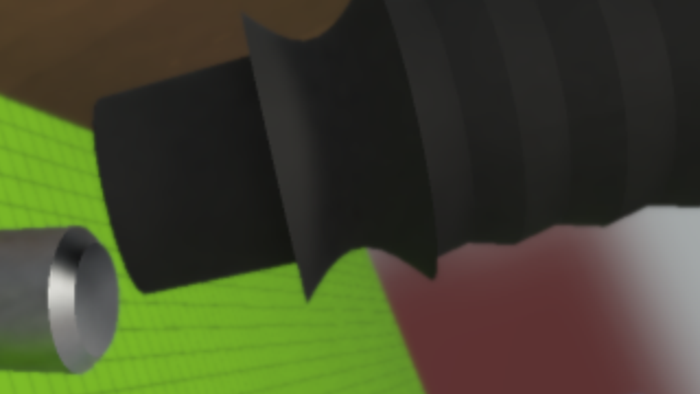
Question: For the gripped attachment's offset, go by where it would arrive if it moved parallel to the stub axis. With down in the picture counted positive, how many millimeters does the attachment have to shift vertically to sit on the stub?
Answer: 11 mm

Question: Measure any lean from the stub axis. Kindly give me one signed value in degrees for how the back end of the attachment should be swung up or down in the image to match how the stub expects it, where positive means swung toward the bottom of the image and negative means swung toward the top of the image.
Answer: +11°

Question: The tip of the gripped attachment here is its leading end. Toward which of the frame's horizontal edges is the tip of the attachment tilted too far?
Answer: Toward the bottom edge

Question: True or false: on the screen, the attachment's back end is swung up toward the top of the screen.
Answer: True

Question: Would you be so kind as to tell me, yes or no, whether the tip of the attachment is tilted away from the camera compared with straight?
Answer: No

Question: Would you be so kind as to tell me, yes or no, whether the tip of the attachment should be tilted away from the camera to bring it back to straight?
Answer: Yes
